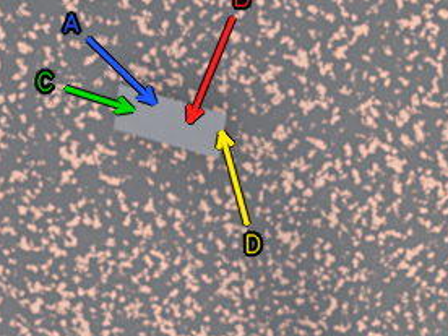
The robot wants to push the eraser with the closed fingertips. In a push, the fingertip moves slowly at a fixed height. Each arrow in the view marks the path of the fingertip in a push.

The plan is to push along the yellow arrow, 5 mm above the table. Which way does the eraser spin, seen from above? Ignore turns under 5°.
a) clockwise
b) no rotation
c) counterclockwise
c
